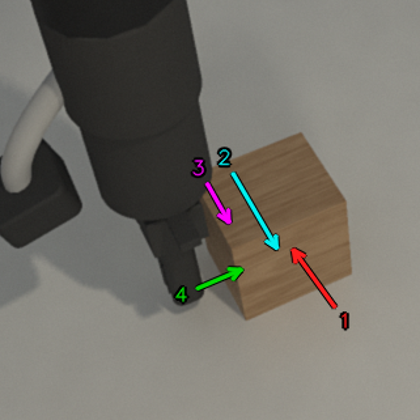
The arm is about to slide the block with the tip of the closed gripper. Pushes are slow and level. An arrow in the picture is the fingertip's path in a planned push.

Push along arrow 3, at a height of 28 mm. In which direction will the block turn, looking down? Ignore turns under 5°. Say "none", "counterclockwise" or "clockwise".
counterclockwise

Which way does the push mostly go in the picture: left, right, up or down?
down

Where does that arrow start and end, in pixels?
From [207, 184] to [228, 221]
